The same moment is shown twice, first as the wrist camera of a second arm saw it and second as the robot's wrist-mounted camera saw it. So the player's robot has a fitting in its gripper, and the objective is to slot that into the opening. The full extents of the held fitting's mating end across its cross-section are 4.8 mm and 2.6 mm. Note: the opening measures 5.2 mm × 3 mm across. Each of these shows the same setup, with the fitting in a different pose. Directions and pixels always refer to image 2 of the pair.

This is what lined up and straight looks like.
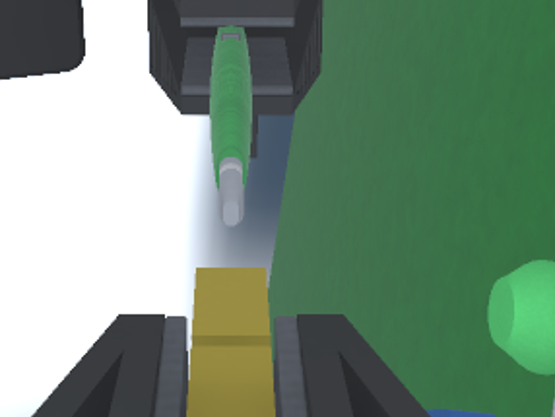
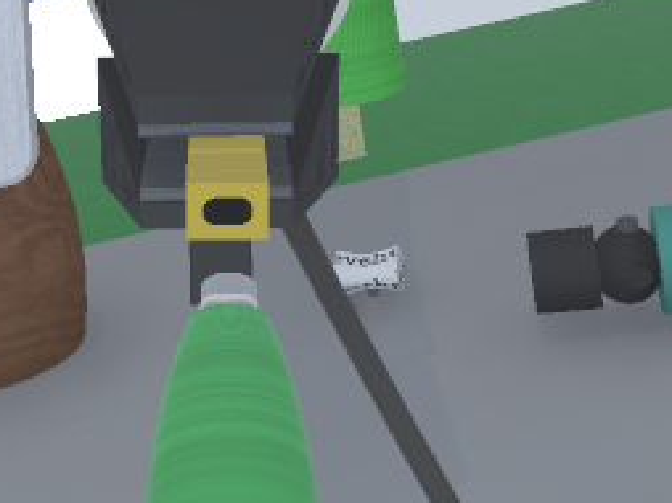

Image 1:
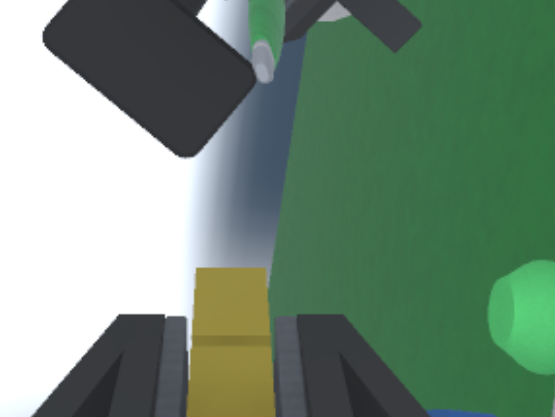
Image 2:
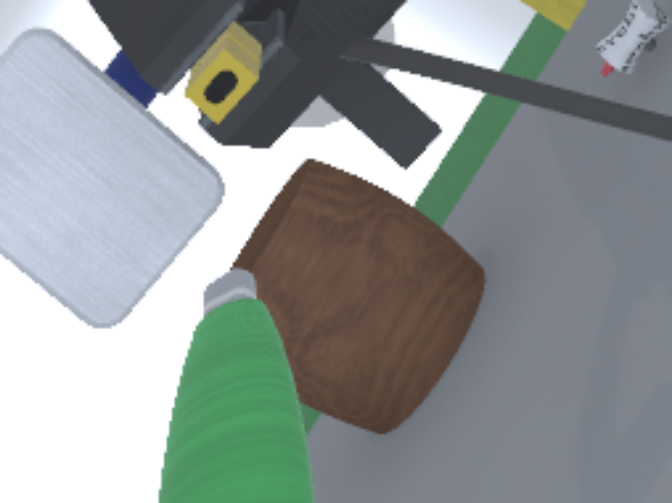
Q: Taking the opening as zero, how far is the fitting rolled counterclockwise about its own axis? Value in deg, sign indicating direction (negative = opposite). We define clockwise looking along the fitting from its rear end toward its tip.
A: -19.2

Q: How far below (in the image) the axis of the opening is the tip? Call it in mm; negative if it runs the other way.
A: 3

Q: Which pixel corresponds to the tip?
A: (229, 280)

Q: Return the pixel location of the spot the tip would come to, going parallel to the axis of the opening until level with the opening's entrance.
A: (248, 107)

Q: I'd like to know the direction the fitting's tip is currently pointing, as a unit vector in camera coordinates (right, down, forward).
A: [0.02, -0.31, 0.95]

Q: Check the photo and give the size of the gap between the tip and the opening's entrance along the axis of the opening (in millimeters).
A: 64 mm
